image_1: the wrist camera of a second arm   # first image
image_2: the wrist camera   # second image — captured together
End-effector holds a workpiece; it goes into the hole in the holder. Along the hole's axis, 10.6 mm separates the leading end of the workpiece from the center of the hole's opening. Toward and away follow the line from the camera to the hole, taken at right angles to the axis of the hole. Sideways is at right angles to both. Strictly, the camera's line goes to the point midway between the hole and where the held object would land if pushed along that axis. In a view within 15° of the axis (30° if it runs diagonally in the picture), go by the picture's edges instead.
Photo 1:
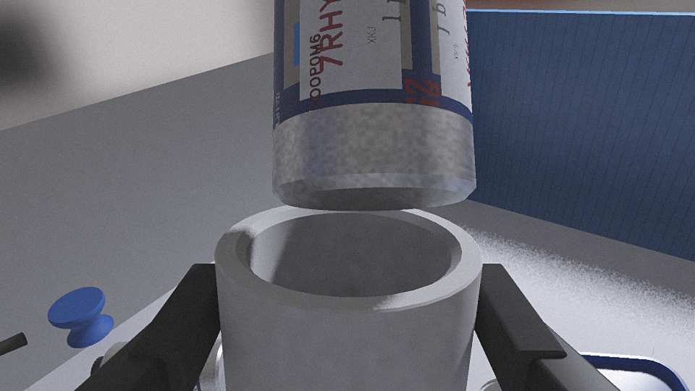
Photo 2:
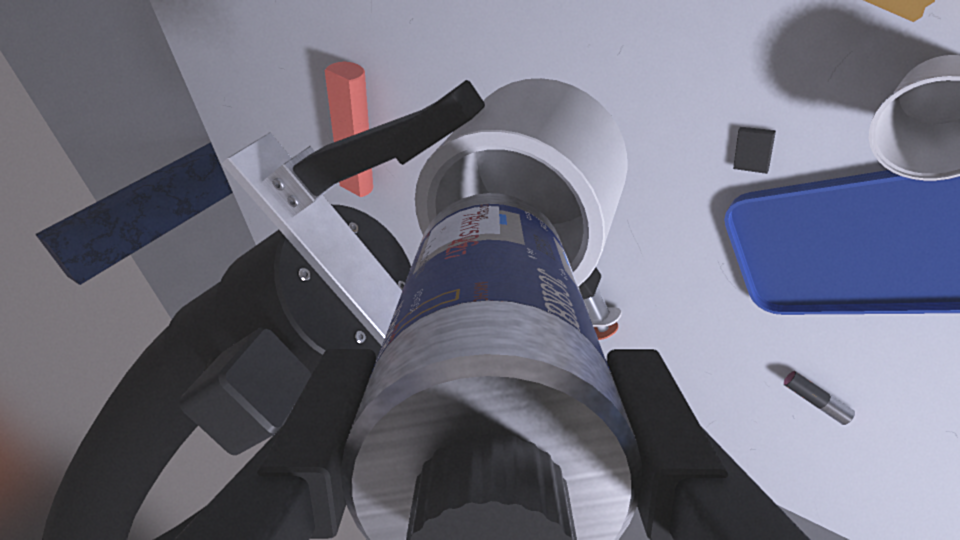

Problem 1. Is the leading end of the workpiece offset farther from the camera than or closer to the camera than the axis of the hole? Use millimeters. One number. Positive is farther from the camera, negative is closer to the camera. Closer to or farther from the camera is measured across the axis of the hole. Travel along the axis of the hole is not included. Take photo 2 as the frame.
6.5
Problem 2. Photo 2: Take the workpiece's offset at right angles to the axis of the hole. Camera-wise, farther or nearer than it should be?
Farther
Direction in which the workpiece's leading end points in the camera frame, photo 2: [0.02, -0.36, 0.93]
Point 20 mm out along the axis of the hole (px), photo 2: (481, 262)
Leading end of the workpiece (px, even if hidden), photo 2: (490, 262)
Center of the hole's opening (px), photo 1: (348, 238)
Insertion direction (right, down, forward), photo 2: [0.35, -0.58, 0.74]
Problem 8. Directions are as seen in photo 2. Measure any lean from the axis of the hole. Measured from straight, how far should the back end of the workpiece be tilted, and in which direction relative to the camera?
24°, away from the camera
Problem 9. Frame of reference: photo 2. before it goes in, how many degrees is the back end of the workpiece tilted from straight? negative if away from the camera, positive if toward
+24°
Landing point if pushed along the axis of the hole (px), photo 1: (371, 247)
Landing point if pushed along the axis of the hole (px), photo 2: (501, 242)
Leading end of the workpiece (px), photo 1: (372, 201)
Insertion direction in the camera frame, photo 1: [-0.02, 0.96, 0.29]
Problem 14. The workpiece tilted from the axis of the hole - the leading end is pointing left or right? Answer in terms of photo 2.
Left
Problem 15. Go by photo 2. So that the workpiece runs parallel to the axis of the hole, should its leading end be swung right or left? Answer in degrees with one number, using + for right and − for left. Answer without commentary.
10
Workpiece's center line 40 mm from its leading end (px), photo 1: (368, 27)
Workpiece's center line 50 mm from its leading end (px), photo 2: (490, 345)
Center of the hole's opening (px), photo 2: (504, 224)
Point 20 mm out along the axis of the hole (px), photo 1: (350, 153)
